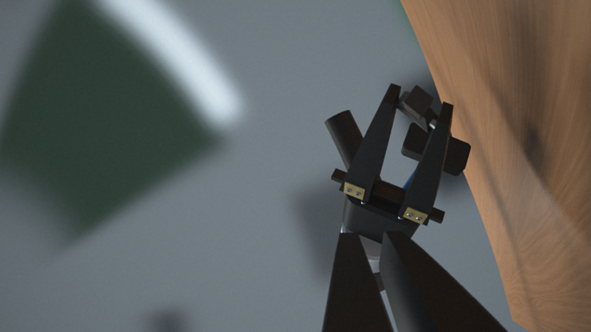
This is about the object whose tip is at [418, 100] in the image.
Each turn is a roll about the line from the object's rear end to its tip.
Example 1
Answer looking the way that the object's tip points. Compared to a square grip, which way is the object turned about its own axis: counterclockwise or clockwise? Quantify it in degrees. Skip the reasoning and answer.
19° counterclockwise
